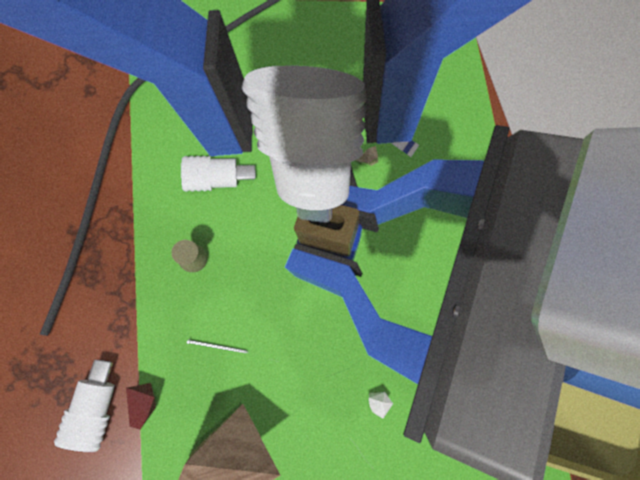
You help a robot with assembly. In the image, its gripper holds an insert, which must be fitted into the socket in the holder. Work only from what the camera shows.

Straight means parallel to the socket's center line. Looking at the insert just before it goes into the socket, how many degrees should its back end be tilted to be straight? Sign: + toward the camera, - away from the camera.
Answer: +9°
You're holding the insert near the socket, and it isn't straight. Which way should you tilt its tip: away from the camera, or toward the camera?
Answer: away
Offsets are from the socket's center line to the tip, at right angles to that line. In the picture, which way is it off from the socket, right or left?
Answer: left
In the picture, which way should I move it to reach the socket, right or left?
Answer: right
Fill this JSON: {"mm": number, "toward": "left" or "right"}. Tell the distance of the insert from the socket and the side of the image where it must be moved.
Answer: {"mm": 4, "toward": "right"}
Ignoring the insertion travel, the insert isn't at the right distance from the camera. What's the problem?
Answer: It's too close to the camera.
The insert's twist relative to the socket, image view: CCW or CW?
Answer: CCW
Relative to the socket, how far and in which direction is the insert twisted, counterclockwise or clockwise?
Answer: It's twisted 9° counterclockwise.
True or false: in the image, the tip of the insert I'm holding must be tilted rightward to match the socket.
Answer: True
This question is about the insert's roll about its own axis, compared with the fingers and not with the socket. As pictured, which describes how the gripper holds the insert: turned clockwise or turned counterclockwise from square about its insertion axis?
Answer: It's held turned clockwise from square.
